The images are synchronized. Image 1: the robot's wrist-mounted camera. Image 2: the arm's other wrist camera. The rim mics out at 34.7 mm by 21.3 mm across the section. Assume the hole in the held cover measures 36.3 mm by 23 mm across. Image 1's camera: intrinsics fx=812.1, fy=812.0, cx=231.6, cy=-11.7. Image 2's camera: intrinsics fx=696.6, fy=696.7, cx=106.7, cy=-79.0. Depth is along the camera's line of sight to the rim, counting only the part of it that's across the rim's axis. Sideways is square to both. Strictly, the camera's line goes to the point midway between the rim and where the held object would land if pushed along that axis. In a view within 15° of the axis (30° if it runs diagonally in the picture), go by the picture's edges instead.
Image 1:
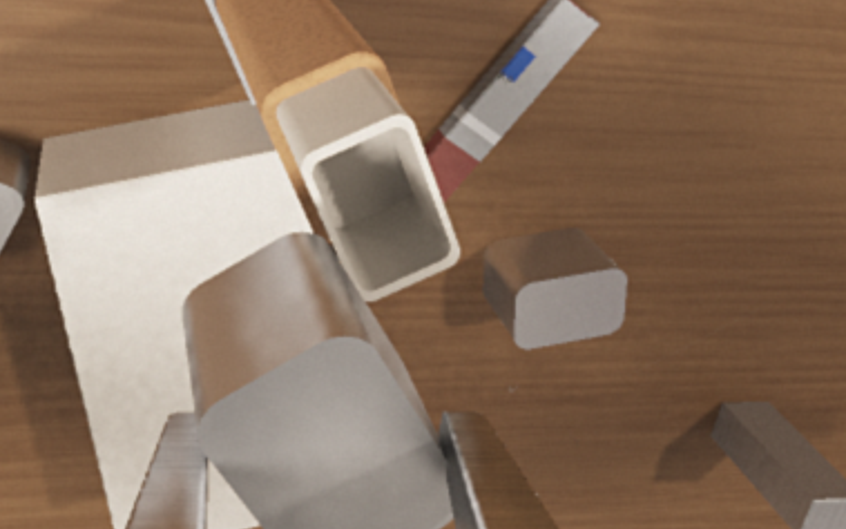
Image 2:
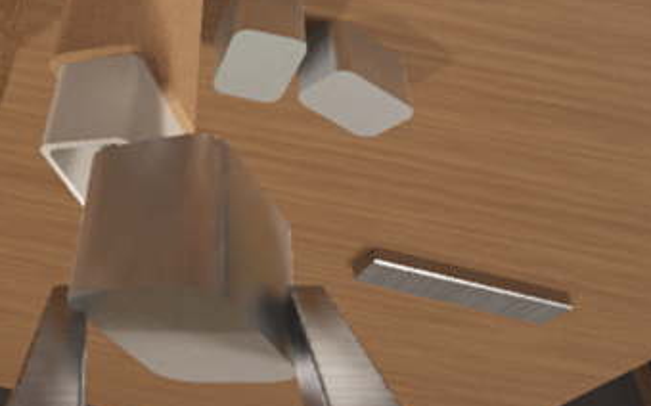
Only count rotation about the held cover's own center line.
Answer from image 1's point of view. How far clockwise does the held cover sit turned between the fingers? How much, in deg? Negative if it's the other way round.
-29.3
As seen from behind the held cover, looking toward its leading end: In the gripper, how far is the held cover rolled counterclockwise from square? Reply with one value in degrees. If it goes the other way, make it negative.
+29.3
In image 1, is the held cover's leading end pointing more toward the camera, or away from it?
away
